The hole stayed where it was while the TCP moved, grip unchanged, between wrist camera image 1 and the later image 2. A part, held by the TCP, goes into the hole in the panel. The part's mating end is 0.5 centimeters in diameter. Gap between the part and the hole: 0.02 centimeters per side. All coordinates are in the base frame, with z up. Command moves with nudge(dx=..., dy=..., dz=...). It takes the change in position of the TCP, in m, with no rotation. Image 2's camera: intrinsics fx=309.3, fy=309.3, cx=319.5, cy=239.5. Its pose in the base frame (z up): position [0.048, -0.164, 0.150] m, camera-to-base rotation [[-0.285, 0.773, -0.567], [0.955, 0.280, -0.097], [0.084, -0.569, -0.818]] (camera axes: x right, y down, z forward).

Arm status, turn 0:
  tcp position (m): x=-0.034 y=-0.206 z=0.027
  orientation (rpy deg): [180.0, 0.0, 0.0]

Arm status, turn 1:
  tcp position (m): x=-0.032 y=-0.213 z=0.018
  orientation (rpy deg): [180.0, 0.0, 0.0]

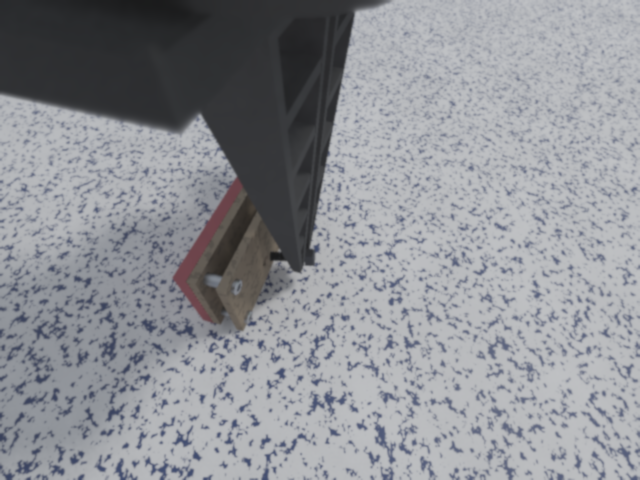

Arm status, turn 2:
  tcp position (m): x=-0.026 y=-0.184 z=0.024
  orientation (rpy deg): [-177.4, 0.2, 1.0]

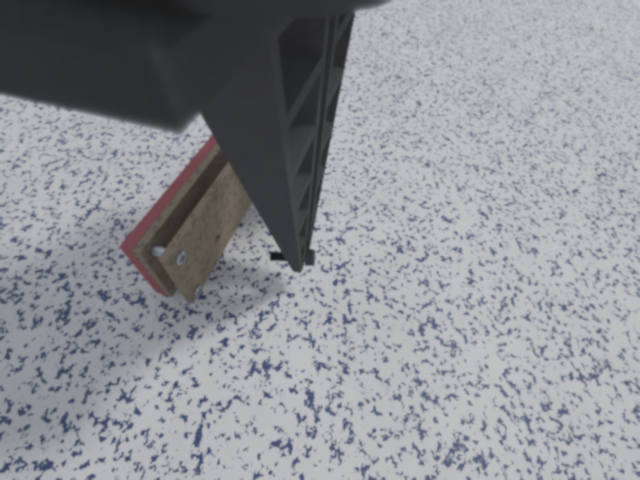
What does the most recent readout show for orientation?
[-177.4, 0.2, 1.0]
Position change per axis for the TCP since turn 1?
x=0.006 y=0.029 z=0.006
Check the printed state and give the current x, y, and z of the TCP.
x=-0.026 y=-0.184 z=0.024
